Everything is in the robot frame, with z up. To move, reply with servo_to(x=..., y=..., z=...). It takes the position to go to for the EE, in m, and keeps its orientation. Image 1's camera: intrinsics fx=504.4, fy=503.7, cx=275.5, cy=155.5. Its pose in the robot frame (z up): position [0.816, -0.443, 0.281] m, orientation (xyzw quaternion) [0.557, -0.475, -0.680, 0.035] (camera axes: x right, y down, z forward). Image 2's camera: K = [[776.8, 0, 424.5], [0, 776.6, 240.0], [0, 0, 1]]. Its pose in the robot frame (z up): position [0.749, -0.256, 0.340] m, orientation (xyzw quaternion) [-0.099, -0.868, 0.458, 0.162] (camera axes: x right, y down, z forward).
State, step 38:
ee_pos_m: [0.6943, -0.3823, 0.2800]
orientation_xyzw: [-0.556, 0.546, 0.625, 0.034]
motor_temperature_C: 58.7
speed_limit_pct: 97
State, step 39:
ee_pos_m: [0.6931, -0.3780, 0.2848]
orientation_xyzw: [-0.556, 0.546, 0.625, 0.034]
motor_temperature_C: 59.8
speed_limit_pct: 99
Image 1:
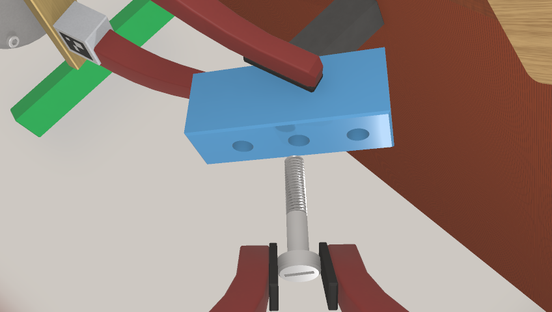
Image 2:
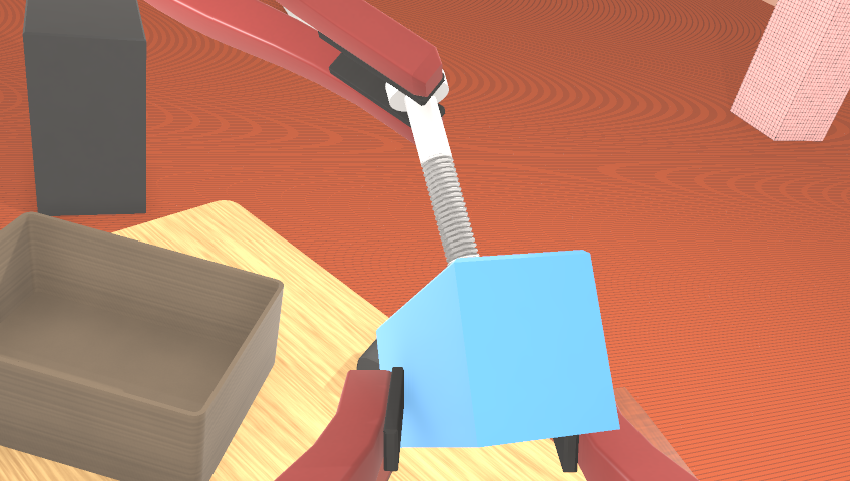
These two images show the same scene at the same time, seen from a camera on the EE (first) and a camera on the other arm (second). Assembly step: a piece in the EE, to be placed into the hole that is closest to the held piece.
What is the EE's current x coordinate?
0.6931
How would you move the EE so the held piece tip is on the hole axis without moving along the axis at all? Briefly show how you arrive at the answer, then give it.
Now at [0.6931, -0.3780, 0.2848]
Move by [0.0014, -0.0013, -0.0015]
x: 0.6931 + 0.0014 = 0.6945
y: -0.3780 - 0.0013 = -0.3793
z: 0.2848 - 0.0015 = 0.2833
Answer: servo_to(x=0.6945, y=-0.3793, z=0.2833)
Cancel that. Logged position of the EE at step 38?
[0.6943, -0.3823, 0.2800]
